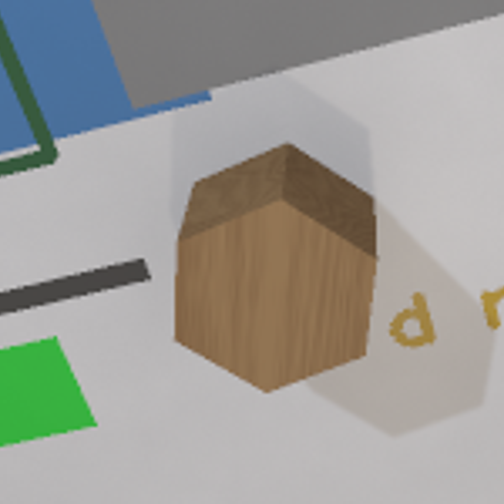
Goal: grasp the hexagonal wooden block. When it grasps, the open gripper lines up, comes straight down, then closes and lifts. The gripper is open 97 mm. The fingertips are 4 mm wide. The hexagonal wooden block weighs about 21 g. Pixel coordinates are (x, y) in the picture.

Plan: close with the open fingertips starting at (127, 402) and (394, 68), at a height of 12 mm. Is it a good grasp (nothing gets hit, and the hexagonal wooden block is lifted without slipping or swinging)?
Yes
